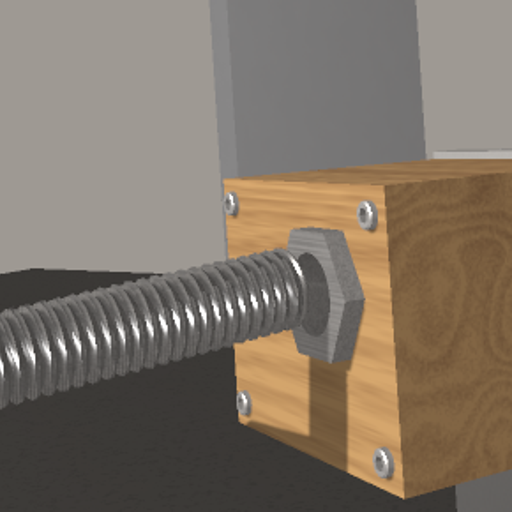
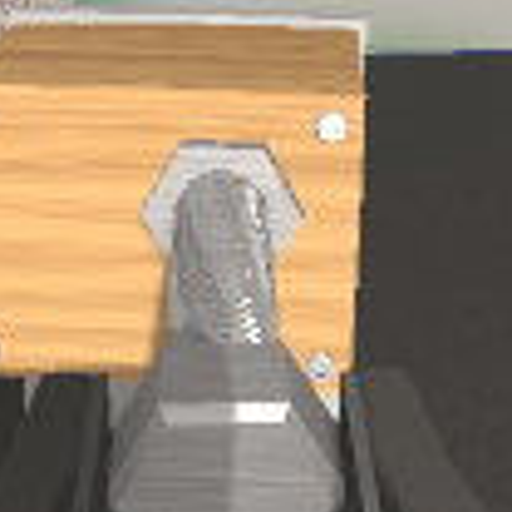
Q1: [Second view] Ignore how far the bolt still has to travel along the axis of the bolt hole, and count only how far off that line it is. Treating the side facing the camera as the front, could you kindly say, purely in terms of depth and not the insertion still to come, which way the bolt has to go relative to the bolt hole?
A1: Toward the back

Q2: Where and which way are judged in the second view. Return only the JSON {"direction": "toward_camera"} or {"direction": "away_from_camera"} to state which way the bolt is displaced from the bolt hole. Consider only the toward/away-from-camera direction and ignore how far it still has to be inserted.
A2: {"direction": "toward_camera"}

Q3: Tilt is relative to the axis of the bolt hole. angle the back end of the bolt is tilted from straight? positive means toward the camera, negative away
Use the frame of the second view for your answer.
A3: -2.8°

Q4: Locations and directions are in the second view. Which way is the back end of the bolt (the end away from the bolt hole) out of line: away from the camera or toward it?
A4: Away from the camera

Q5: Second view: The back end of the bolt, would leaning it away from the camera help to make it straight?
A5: No

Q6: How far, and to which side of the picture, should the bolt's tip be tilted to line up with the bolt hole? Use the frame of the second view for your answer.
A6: 5.7° to the right

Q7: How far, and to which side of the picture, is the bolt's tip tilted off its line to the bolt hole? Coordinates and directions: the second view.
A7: 5.7° to the left
